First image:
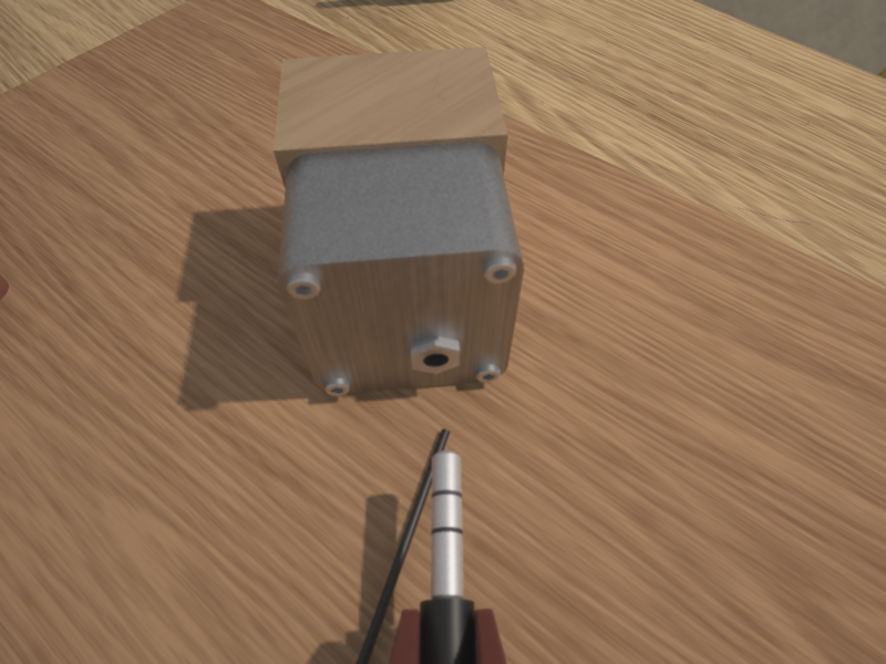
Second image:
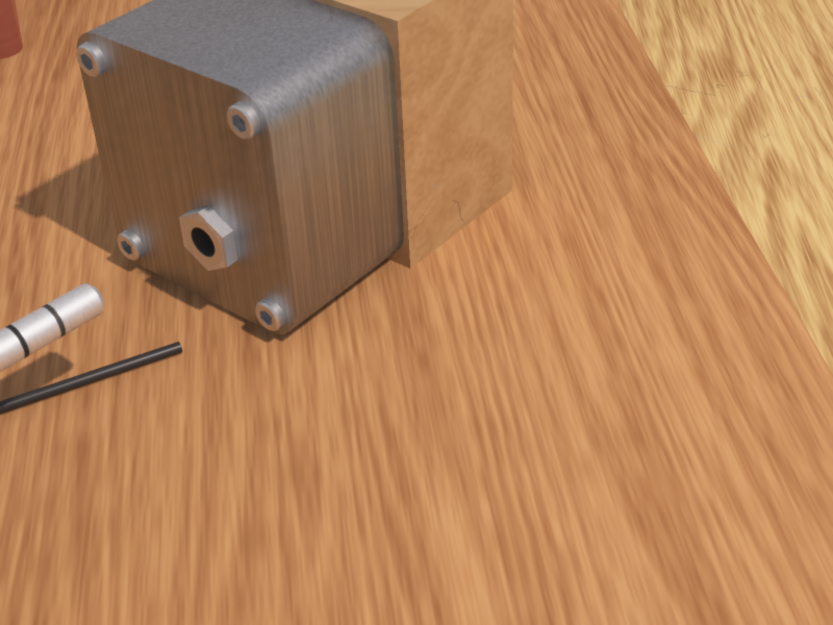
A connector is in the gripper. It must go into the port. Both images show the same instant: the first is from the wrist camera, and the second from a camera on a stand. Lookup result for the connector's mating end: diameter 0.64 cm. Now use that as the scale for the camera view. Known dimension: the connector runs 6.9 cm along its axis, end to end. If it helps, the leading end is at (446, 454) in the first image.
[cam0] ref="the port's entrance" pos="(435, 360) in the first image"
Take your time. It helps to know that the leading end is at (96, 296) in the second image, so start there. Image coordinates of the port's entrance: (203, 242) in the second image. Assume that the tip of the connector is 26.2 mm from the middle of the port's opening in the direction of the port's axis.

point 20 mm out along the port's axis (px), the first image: (443, 434)
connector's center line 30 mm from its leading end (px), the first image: (447, 602)
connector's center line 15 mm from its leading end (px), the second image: (26, 336)
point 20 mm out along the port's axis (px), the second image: (125, 292)
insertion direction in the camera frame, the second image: [0.62, -0.50, 0.60]
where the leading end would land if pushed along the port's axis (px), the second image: (200, 229)
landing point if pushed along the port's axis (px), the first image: (435, 353)
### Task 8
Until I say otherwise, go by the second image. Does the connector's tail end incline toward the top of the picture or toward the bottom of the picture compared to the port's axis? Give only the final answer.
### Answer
up
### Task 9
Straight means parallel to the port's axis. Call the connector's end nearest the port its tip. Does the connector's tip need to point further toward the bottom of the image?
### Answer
No
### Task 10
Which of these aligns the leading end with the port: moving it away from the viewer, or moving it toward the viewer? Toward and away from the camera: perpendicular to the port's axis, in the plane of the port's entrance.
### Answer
away
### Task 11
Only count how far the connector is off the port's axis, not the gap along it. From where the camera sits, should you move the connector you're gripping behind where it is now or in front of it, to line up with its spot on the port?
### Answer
Behind
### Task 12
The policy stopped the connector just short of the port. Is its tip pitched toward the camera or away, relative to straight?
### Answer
Its tip is pitched toward the camera.
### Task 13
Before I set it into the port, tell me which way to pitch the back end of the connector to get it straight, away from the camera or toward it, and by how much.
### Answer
Toward the camera by 5°
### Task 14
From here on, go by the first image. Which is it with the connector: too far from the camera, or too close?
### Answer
Too close to the camera, 3.0 mm.
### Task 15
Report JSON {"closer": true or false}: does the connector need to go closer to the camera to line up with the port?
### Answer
{"closer": false}
